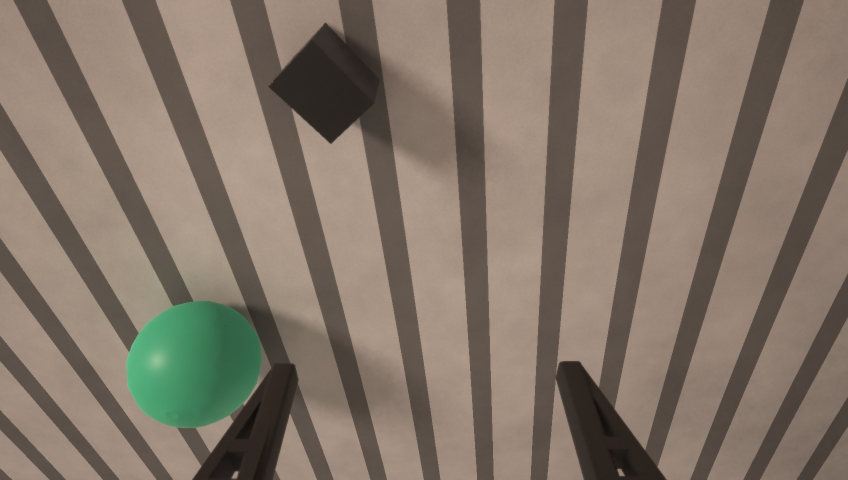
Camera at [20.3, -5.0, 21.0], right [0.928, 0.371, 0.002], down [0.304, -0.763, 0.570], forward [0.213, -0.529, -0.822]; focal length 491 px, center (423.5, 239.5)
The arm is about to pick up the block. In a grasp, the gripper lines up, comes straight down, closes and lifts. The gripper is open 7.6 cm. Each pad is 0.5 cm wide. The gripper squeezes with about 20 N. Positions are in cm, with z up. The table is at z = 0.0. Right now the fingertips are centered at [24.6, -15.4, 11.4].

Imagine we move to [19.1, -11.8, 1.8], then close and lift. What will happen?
It's held firmly, and lifts cleanly.
